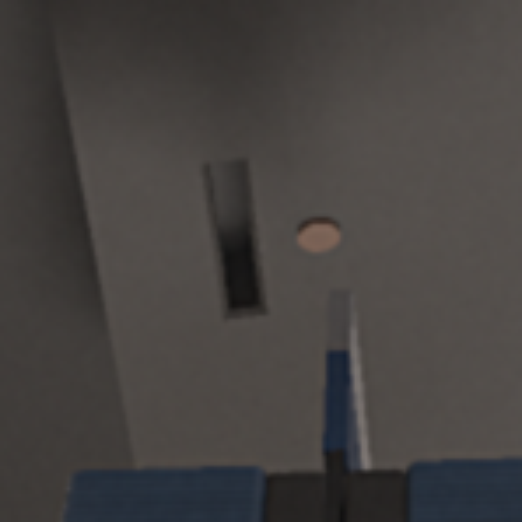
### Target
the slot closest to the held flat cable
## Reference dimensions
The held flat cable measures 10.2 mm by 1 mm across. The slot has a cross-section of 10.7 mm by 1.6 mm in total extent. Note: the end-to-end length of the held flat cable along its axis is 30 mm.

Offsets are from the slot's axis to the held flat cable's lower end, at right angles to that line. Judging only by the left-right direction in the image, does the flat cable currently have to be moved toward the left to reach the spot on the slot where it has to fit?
Yes
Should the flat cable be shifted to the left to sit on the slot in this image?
Yes
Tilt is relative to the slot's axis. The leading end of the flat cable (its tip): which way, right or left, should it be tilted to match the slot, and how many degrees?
Left, 6.7°
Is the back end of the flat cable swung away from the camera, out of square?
No
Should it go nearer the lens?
No
